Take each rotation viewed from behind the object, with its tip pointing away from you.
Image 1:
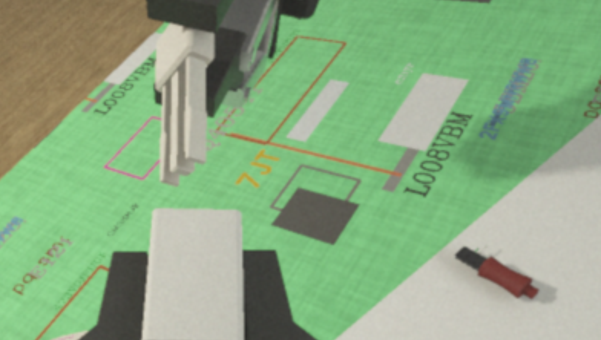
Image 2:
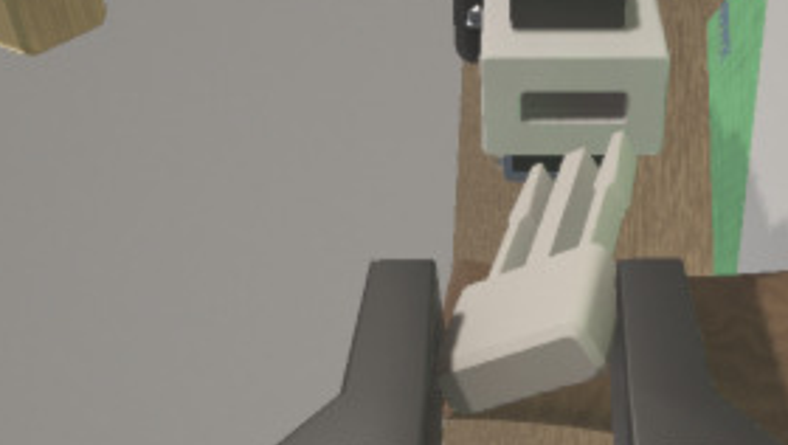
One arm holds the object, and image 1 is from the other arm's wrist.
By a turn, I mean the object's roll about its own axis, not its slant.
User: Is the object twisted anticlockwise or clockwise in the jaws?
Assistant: anticlockwise
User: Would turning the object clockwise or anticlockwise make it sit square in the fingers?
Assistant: clockwise
